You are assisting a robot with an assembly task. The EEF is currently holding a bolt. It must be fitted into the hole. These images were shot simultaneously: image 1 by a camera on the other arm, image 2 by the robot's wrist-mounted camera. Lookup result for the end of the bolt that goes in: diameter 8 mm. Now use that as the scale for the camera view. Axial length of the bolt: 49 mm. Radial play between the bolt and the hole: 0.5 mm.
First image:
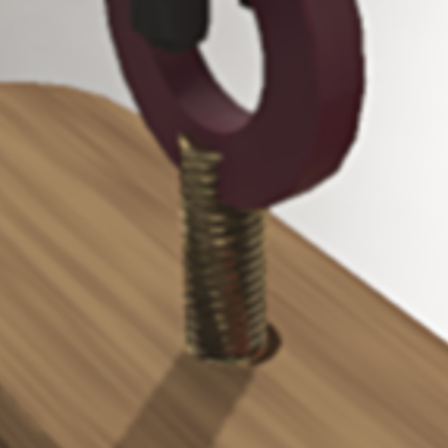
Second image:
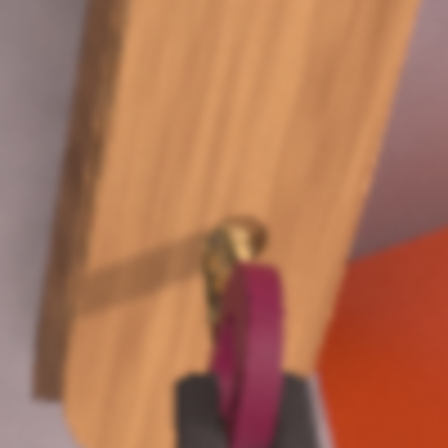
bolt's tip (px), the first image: (225, 344)
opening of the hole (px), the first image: (235, 339)
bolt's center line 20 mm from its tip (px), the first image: (223, 163)
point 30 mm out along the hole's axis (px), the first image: (253, 60)
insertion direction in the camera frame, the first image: [0.01, 0.81, 0.58]
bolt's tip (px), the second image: (226, 246)
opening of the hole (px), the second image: (239, 239)
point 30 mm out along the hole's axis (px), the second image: (262, 360)
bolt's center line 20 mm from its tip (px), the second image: (234, 321)
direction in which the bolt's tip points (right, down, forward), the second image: [0.00, -0.51, 0.86]
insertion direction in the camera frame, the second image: [-0.04, -0.54, 0.84]
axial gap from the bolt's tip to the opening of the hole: 0.9 mm
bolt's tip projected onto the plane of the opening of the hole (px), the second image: (225, 243)
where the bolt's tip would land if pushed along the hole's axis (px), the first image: (224, 352)

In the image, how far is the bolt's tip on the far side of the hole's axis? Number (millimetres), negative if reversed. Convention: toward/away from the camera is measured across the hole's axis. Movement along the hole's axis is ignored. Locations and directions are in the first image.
-2.1

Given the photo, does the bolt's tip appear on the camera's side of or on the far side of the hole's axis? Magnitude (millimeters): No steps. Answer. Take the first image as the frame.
2.1 mm to the camera's side

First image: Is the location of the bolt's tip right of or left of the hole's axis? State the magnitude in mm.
0.9 mm left

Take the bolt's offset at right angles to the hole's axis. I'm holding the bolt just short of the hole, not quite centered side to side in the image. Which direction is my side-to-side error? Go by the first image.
Leftward.

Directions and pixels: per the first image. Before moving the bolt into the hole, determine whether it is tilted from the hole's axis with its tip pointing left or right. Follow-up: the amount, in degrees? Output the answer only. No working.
3.1° right
